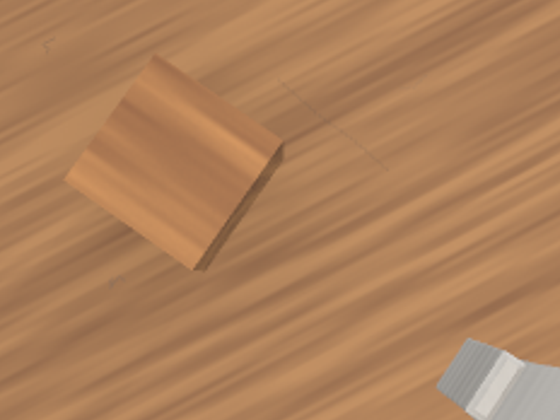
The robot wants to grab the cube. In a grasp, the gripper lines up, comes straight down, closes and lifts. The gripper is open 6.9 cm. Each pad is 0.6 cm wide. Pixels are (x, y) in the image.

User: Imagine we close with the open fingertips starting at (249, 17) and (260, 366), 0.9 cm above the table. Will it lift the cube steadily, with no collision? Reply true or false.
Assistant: false
